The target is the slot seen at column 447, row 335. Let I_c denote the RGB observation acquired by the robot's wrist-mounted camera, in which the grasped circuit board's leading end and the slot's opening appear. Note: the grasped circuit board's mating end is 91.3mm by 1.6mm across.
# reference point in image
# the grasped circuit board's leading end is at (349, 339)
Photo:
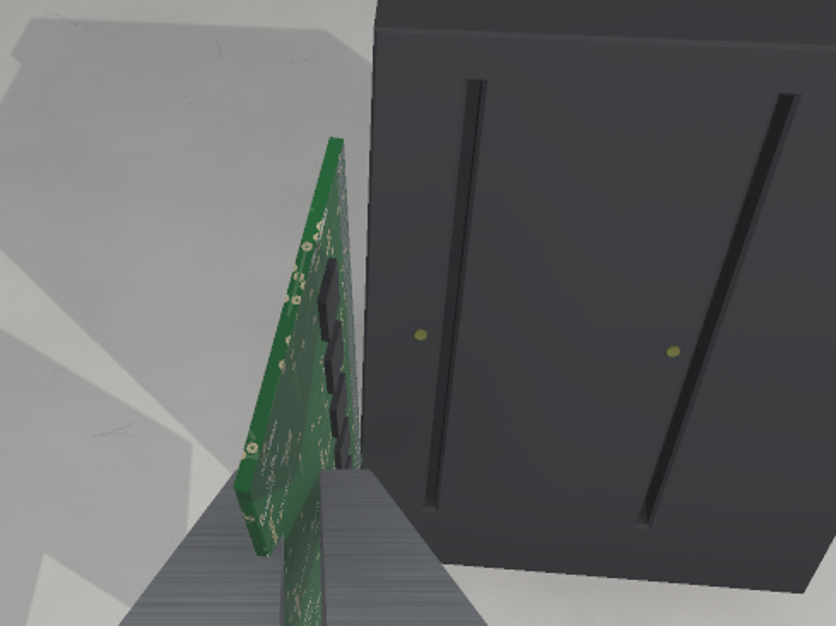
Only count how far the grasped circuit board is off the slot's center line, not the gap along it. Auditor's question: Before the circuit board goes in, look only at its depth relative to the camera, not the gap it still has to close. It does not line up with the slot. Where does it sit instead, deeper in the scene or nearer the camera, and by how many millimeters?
Nearer the camera, 12.2 mm
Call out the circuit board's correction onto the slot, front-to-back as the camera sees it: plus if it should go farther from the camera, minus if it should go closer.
+12.2 mm
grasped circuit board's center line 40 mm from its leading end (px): (286, 600)
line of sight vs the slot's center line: 42.8°
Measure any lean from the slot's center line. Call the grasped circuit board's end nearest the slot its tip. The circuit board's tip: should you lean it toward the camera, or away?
away
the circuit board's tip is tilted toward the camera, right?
yes
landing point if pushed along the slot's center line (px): (358, 271)
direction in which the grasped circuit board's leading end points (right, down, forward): [0.23, -0.88, 0.42]
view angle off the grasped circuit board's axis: 61.8°
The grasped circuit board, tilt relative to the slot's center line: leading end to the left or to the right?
right
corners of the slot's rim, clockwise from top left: (466, 96), (481, 96), (435, 503), (424, 503)
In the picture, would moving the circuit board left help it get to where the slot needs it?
No
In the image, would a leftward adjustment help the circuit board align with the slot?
No
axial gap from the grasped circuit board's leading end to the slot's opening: 15.5 mm
